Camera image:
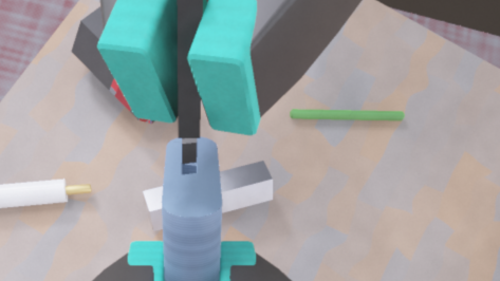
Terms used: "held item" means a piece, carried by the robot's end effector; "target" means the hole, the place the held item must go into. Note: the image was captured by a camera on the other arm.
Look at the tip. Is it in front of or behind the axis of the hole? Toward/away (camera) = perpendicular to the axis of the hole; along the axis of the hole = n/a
in front

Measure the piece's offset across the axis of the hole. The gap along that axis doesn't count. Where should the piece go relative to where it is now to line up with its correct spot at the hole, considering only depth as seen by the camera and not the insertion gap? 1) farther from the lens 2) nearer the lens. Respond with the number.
1

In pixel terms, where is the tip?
[189, 158]

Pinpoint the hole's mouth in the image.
[189, 168]

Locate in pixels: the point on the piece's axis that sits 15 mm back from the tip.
[190, 77]

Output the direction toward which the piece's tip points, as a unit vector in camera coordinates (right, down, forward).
[-0.01, 0.80, 0.60]

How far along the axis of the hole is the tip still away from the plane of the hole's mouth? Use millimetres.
10.4 mm

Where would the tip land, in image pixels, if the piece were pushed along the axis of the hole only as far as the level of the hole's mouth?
[189, 207]

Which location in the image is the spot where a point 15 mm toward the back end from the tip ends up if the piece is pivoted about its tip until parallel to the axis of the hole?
[189, 76]

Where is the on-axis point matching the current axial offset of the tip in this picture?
[189, 123]
